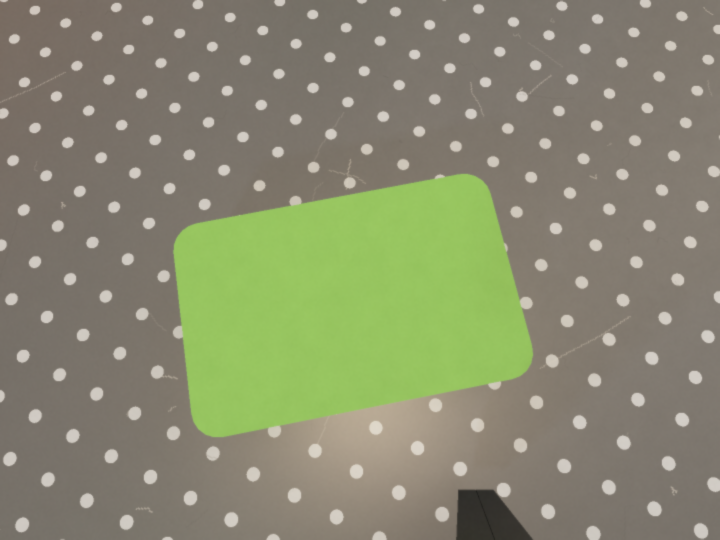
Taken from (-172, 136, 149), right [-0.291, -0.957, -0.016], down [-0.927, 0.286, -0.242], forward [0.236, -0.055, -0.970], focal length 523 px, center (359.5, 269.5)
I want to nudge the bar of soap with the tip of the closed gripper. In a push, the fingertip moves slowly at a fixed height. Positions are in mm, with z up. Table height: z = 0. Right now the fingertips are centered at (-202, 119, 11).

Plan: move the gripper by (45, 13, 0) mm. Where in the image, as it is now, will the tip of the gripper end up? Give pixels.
(370, 340)

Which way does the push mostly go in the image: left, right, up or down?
up

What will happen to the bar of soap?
It slides along with almost no turn.

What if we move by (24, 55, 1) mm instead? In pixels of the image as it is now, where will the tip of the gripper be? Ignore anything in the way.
(229, 475)
